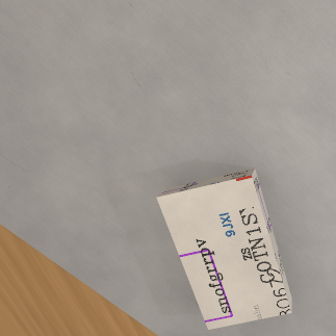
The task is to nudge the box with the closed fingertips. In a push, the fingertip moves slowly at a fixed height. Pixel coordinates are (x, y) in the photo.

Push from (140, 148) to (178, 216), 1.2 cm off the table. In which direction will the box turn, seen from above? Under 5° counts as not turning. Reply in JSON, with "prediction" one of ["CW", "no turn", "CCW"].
{"prediction": "CCW"}
